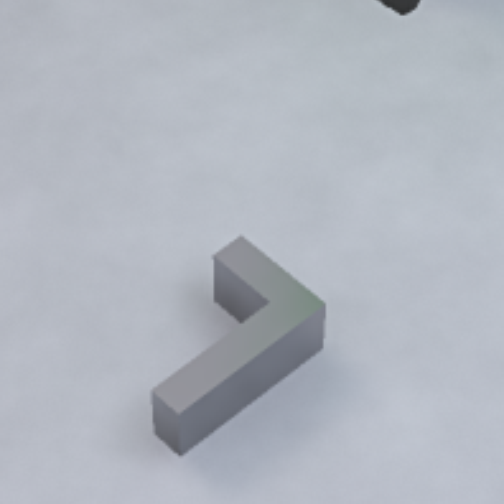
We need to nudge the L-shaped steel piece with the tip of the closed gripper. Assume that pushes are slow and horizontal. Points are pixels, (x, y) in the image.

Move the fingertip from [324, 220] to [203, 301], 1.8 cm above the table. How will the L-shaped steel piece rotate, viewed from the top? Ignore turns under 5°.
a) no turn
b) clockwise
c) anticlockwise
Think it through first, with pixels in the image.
In the image, it goes mostly left.
The center of mass is at [244, 345]. Projected to the push's height, it's at [244, 340].
The push's line passes above the center of mass.
Pushing left, above the center of mass, turns it counterclockwise.
Answer: c
